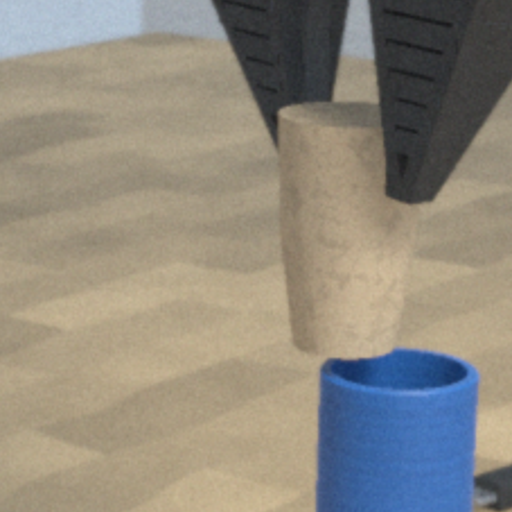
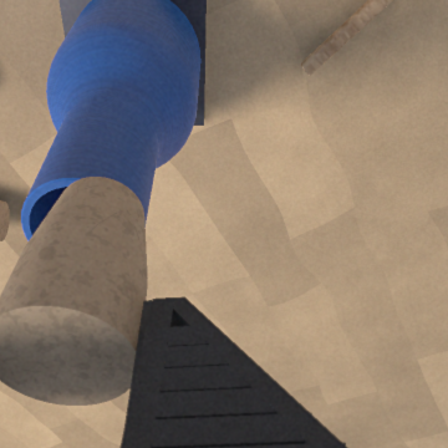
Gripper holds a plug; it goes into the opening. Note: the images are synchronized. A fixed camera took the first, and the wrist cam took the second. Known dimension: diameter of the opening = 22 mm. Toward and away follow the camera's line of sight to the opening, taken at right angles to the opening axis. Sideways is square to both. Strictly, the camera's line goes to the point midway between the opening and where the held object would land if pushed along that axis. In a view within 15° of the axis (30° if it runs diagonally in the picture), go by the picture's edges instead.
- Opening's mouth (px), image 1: (399, 369)
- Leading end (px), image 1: (344, 344)
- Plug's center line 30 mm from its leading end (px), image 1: (350, 159)
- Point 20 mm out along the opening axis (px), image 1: (404, 247)
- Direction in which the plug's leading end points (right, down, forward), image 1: [-0.02, 0.96, 0.29]
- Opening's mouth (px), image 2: (82, 231)
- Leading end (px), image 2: (102, 213)
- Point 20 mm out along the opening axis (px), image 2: (61, 297)
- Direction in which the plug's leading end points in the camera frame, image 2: [0.01, -0.70, 0.72]
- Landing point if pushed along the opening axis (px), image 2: (105, 203)
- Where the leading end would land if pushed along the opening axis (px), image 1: (343, 364)
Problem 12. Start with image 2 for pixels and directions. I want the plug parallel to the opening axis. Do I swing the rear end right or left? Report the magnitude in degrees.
0.0°
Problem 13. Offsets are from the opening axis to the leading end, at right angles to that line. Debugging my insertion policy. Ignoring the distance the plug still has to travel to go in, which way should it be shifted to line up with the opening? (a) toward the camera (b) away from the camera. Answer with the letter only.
b
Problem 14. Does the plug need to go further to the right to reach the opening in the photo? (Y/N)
N
